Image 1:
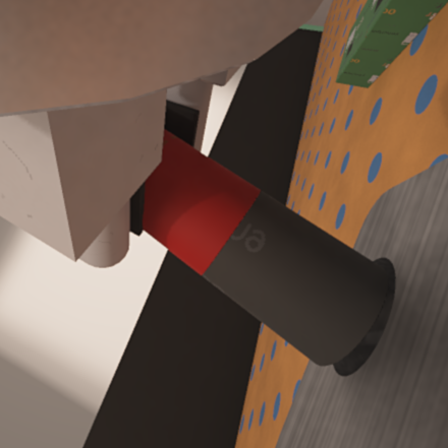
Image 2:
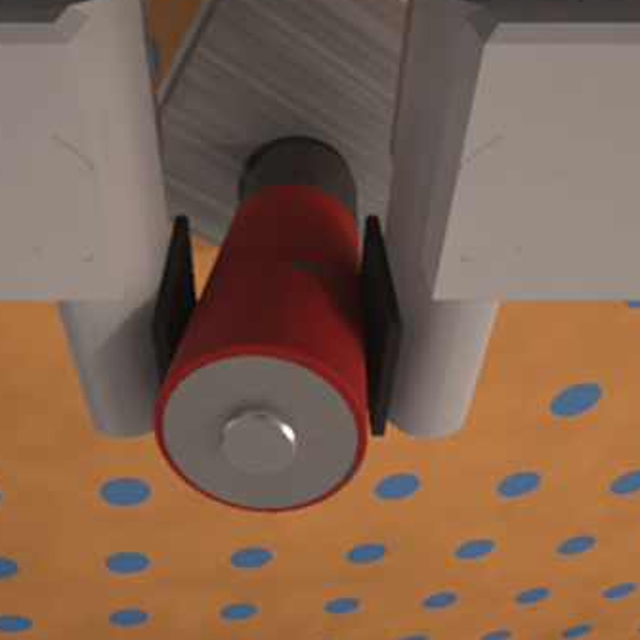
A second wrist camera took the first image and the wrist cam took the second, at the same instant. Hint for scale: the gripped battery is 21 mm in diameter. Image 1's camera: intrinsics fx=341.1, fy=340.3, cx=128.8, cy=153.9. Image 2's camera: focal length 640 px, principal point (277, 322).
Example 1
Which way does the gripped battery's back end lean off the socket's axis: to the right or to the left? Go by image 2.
left
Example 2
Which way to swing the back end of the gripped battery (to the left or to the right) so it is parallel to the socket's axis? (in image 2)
right
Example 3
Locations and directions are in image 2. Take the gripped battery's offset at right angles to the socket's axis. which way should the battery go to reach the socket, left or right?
left
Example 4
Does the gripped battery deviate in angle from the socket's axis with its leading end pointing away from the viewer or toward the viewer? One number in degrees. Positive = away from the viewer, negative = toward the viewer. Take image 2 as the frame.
9
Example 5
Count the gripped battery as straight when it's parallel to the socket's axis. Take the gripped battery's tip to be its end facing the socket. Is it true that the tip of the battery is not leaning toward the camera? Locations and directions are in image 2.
Yes
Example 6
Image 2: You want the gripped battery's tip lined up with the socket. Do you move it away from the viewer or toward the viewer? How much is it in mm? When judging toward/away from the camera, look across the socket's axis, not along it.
0.5 mm toward
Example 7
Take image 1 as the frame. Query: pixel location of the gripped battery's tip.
(348, 314)
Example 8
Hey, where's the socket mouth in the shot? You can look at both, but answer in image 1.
(360, 313)
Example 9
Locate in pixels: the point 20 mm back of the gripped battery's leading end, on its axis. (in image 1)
(249, 245)
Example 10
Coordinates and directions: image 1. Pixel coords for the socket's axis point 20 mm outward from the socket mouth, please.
(251, 258)
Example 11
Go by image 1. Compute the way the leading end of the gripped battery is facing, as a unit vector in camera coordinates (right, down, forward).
[0.77, 0.54, -0.33]
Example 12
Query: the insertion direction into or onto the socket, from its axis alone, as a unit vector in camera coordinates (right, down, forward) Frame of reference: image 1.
[0.84, 0.39, -0.37]
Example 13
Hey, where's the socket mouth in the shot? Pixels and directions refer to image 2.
(295, 190)
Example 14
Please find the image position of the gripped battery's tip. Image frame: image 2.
(301, 197)
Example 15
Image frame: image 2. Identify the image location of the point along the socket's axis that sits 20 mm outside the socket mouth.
(298, 245)
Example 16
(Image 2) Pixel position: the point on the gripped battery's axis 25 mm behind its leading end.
(292, 249)
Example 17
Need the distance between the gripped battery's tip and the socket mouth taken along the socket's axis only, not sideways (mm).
1.8
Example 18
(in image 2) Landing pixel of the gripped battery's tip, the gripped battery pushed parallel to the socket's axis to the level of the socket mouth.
(301, 192)
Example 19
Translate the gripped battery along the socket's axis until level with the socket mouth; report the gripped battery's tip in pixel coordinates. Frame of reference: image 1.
(358, 320)
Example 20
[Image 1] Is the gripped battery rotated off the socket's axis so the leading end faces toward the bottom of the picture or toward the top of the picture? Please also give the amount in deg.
9° down
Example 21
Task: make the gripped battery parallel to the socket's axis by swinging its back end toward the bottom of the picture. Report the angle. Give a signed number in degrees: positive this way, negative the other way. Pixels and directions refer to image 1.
9
